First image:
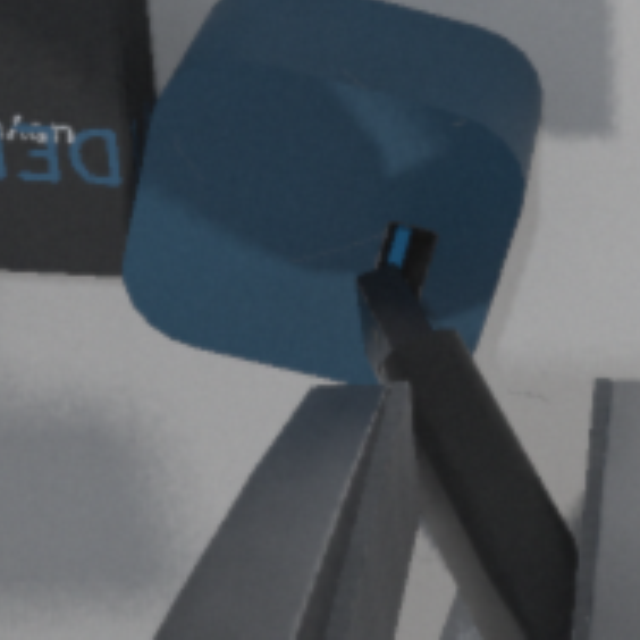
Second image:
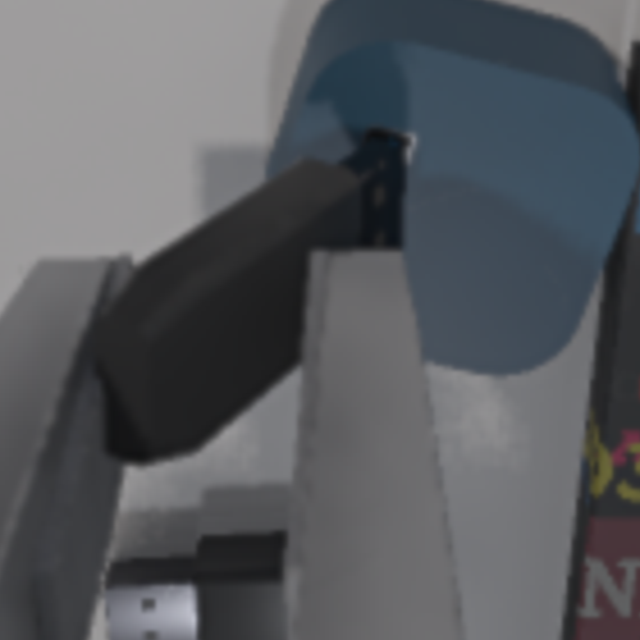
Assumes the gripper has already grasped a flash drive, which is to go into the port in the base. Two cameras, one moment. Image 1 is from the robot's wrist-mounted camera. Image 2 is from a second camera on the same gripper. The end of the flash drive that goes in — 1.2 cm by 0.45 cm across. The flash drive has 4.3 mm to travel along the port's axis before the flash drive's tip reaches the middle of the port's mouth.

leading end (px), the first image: (379, 306)
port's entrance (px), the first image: (400, 272)
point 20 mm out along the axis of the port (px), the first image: (359, 413)
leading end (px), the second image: (389, 193)
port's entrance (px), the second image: (375, 179)
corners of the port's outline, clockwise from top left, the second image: (369, 125), (413, 137), (380, 231), (337, 220)
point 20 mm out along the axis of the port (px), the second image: (376, 293)
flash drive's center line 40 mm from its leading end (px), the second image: (150, 370)
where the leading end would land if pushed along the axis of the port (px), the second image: (388, 171)
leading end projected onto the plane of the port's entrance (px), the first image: (387, 279)
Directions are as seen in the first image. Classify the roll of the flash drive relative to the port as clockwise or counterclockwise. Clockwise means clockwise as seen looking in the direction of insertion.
counterclockwise
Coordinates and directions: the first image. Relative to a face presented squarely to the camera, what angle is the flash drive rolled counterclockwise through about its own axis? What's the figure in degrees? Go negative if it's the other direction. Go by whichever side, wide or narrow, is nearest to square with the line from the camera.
-13
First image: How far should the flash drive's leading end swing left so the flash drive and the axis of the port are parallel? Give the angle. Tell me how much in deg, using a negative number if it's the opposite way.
-33
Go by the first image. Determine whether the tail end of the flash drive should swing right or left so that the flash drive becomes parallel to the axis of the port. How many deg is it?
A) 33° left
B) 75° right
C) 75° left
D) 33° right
A
